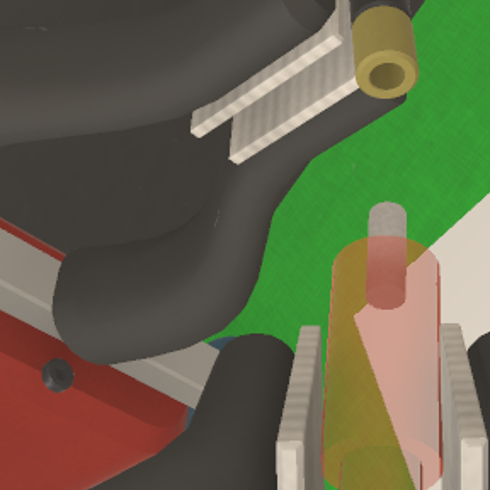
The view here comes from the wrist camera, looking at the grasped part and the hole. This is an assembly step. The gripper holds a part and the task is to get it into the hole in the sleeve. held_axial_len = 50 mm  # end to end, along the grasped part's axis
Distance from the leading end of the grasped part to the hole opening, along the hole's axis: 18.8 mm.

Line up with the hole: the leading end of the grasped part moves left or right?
right

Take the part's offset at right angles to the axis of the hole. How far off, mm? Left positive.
1.4 mm

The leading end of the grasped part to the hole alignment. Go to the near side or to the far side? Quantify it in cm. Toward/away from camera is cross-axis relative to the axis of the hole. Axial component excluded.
0.05 cm to the near side

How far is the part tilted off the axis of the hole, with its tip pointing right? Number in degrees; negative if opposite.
+5

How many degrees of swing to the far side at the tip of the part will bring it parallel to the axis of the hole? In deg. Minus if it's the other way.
-1

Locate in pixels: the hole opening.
[387, 77]

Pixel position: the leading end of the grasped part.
[387, 214]

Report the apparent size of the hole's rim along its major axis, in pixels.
36

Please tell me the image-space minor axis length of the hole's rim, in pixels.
27

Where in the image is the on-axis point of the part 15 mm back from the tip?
[384, 344]

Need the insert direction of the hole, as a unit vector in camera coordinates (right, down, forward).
[-0.08, -0.69, 0.72]

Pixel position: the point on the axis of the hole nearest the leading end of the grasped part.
[402, 208]

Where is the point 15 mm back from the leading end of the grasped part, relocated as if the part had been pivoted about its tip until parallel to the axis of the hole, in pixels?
[400, 344]

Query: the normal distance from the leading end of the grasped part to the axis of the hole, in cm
0.15
